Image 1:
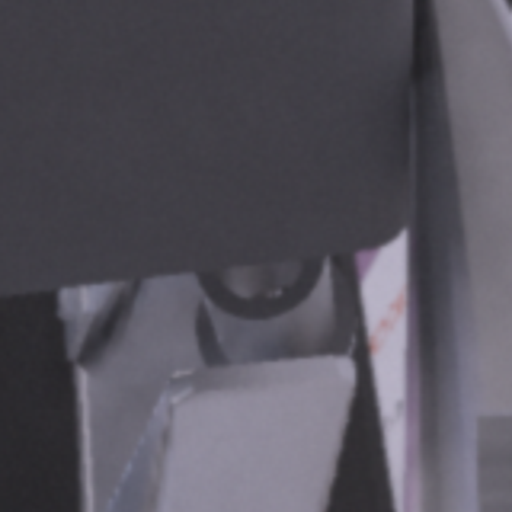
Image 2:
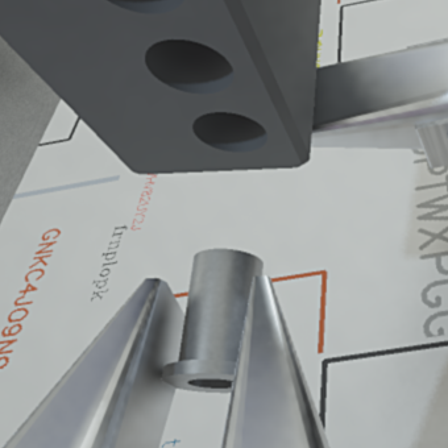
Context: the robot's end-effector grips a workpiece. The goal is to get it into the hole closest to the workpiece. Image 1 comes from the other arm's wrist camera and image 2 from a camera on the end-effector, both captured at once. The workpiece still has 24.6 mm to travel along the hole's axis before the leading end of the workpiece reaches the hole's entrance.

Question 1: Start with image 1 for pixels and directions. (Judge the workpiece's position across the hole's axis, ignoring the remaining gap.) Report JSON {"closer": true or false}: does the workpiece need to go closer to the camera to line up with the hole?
{"closer": false}
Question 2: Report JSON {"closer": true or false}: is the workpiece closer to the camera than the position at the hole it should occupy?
{"closer": true}
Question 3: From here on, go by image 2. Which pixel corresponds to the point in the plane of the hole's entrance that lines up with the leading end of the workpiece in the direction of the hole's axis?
[243, 139]
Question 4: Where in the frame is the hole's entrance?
[230, 133]
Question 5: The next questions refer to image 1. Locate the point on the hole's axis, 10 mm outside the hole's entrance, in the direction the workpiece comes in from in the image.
[214, 174]
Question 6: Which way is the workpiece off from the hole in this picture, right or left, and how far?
Right, 2 mm
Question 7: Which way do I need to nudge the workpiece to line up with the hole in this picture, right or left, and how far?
Left, 2 mm
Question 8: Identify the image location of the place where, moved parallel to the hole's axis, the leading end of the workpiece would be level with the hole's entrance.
[233, 140]
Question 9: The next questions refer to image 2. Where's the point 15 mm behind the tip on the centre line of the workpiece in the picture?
[218, 347]
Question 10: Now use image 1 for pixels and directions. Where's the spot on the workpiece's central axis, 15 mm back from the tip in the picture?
[272, 307]
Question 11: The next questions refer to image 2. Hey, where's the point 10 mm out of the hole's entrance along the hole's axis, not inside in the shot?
[224, 180]
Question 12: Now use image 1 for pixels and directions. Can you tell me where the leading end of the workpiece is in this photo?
[260, 253]
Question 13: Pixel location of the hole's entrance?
[200, 123]
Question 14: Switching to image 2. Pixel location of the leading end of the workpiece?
[229, 261]
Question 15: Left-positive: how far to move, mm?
2 mm
